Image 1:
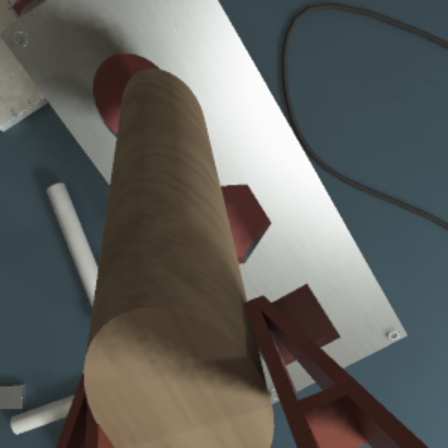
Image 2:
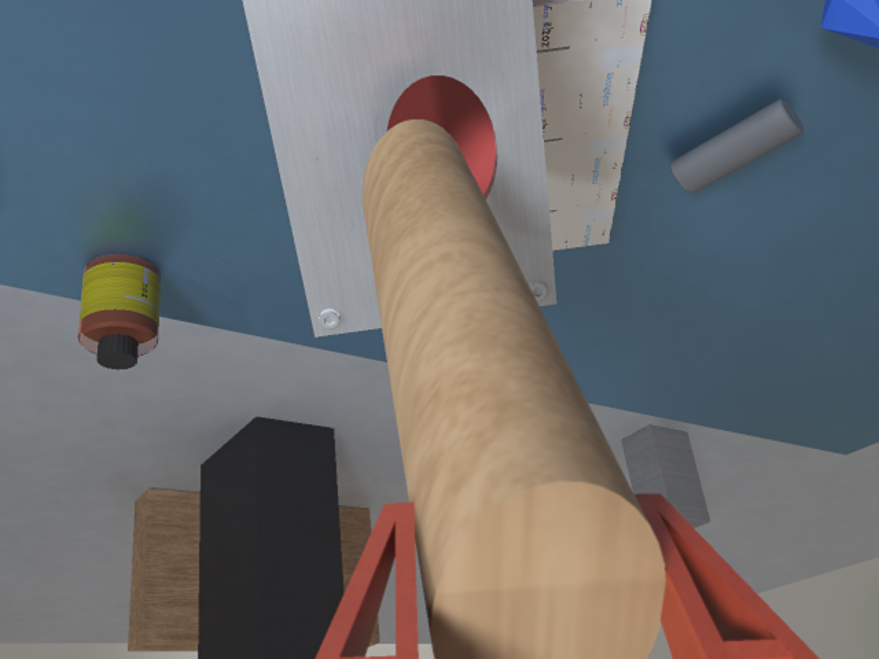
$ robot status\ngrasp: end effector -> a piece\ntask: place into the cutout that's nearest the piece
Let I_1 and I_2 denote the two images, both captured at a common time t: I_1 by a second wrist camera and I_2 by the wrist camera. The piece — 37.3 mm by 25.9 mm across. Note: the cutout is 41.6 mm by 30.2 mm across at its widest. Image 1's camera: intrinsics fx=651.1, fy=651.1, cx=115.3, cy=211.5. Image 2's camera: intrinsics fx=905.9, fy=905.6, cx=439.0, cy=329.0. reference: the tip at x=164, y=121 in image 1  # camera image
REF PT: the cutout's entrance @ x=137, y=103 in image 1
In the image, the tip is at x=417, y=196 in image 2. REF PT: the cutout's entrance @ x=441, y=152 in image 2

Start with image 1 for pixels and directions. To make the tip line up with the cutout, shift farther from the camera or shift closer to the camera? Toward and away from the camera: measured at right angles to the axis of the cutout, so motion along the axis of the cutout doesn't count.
farther

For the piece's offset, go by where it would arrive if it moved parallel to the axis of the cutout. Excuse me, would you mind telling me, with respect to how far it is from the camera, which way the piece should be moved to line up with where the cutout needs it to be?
Farther from the camera

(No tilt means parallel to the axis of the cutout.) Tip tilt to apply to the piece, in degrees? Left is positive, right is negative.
+5°

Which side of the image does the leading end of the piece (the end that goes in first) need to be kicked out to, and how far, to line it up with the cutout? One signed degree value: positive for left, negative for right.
5°

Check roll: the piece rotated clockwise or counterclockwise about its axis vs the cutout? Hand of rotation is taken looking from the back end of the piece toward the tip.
clockwise

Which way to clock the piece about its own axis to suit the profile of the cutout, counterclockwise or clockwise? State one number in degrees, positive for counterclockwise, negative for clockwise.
7

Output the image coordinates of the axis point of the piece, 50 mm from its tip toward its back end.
x=167, y=181

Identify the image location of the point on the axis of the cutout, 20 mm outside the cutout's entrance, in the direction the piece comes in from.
x=141, y=119

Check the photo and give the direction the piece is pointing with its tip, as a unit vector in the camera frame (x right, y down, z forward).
[0.05, -0.44, 0.90]

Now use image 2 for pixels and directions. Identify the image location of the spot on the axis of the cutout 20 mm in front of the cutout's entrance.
x=445, y=173

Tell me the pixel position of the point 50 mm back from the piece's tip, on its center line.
x=445, y=287

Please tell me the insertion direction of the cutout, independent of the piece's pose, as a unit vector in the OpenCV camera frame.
[-0.04, -0.44, 0.90]

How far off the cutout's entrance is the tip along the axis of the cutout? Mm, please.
35.3 mm

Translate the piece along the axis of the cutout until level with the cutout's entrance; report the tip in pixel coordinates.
x=414, y=157

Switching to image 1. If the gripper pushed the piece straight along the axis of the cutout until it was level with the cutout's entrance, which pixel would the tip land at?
x=154, y=92

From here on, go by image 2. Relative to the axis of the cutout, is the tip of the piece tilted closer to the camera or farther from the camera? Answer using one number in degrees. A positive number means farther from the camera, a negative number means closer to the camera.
-3

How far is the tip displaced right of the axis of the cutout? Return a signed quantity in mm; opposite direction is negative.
-7.6

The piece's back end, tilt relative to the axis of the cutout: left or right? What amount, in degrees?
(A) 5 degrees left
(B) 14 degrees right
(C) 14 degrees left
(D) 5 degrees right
D

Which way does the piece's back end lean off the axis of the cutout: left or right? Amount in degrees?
right, 5 degrees
